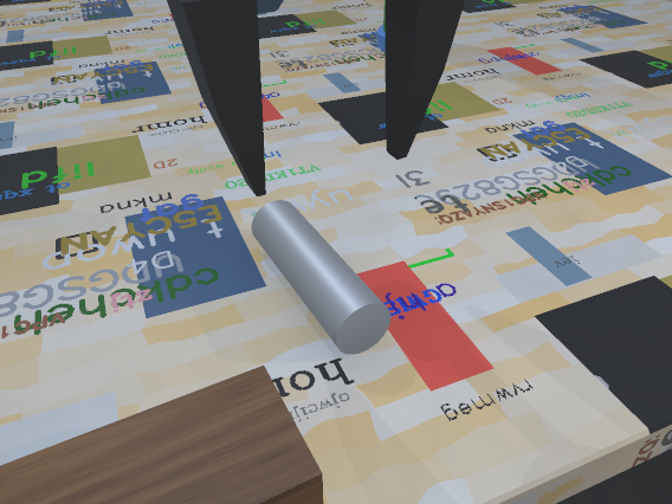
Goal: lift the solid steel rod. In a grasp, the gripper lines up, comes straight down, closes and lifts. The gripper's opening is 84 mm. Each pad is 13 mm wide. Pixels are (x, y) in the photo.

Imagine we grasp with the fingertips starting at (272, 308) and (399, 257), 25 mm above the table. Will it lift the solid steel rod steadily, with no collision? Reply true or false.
false
